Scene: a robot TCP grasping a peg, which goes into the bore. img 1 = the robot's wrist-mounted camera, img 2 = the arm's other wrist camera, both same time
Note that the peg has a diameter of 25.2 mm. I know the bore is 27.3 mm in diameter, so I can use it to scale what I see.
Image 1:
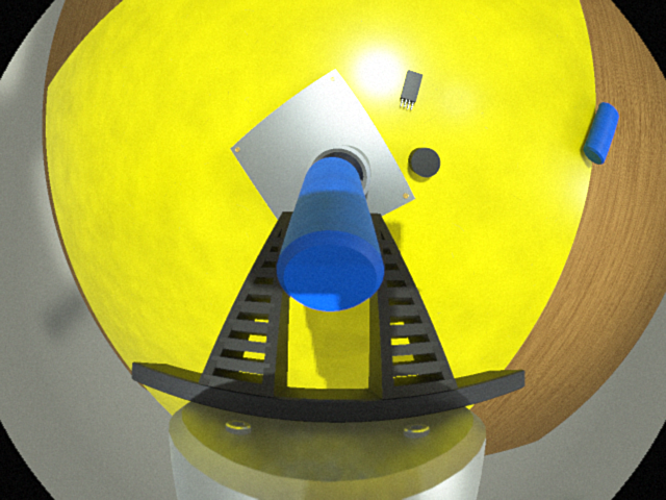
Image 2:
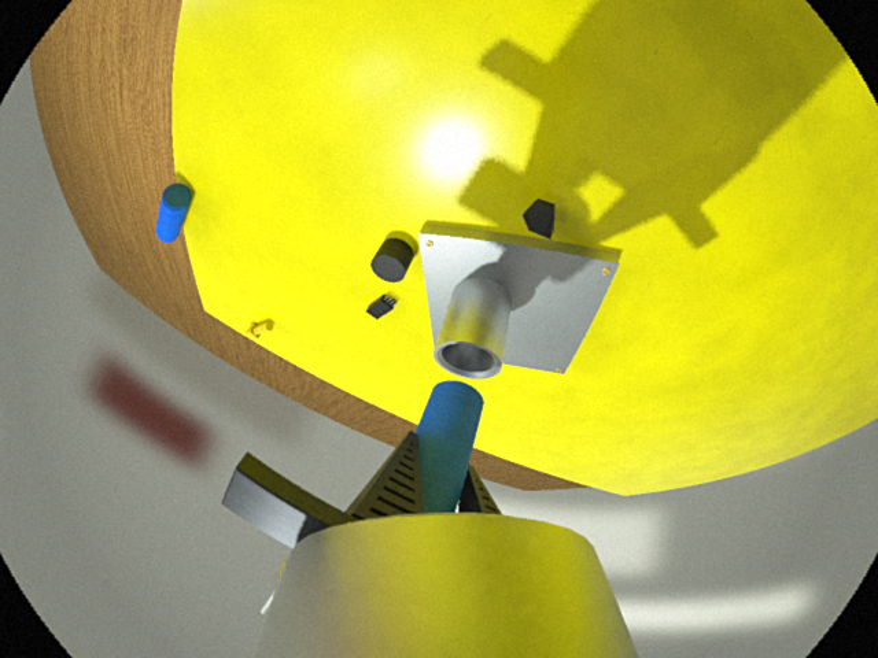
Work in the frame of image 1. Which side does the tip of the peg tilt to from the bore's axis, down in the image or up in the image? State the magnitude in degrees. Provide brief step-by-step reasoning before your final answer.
Tip at (332, 182)
50 mm back along its center line: (330, 247)
If it were straight, that would be at (301, 214)
The difference has a component of 34.5 px down in the image
At about 3.57 px/mm, that's 34.5 / 3.57 = 9.7 mm
Its back end leans asin(9.7 / 50) = 11° that way, so its tip points up in the image
Final answer: 11 degrees up
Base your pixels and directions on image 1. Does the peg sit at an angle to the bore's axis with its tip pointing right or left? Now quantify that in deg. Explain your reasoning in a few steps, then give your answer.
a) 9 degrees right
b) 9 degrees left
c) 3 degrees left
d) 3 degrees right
Tip at (332, 182)
50 mm back along its center line: (330, 247)
If it were straight, that would be at (301, 214)
The difference has a component of 27.6 px right
At about 3.73 px/mm, that's 27.6 / 3.73 = 7.4 mm
Its back end leans asin(7.4 / 50) = 9° that way, so its tip points left
Final answer: b
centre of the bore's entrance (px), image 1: (337, 177)
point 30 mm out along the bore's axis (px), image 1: (327, 187)
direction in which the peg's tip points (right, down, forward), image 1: [0.01, -0.60, 0.80]
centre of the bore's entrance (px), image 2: (467, 361)
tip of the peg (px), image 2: (458, 395)
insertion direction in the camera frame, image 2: [0.25, -0.78, 0.57]
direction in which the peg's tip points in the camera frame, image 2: [0.28, -0.61, 0.74]
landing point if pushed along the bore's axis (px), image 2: (466, 361)
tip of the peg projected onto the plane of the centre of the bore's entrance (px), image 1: (337, 177)
